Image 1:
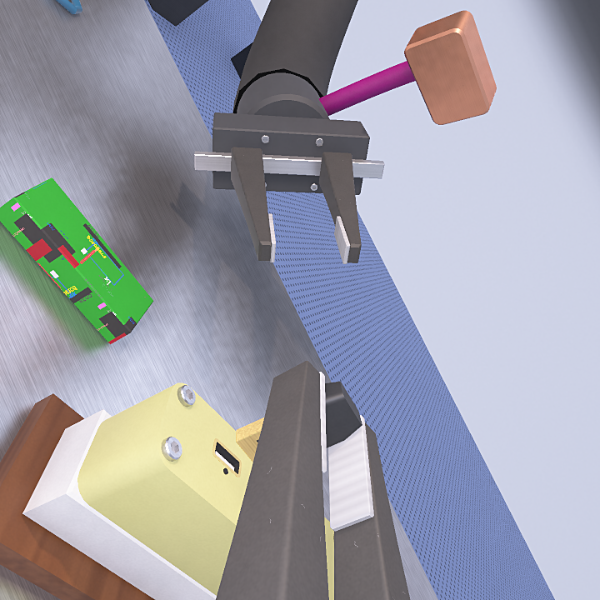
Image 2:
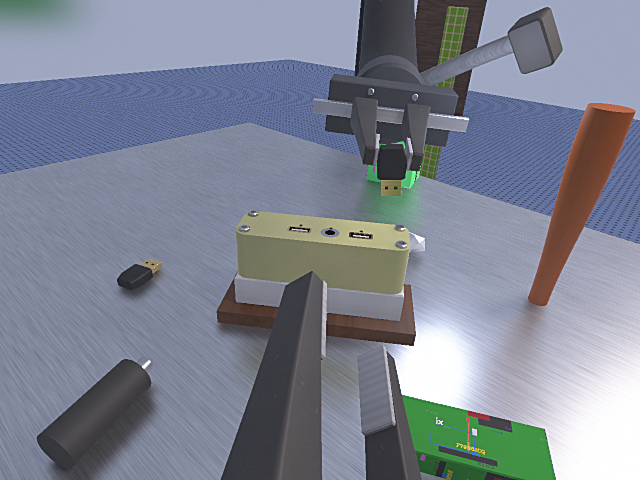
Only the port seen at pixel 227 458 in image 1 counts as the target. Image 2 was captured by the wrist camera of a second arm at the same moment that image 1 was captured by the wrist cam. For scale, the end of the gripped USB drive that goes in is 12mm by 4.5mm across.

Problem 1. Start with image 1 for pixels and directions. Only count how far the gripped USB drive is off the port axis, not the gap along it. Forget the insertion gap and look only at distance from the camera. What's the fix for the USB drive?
Move it away from the camera.

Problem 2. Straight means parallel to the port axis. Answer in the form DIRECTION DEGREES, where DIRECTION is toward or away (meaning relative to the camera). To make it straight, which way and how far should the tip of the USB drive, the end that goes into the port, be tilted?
away 10
